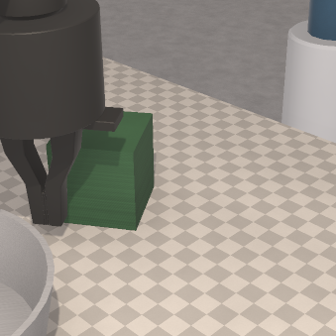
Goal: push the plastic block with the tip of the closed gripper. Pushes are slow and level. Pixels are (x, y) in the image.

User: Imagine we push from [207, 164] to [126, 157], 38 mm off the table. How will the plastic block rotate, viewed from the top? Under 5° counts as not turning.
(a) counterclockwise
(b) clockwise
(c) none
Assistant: c
